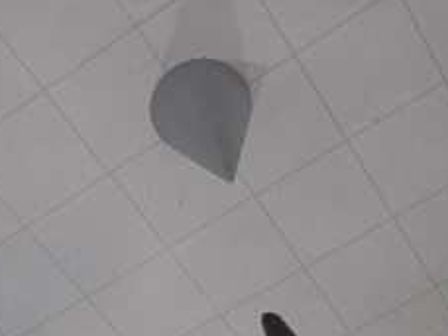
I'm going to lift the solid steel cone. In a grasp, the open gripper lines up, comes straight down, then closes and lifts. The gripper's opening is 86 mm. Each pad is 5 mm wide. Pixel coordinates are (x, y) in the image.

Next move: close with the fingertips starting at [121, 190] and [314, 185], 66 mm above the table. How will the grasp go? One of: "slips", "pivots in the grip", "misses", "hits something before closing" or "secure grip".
misses
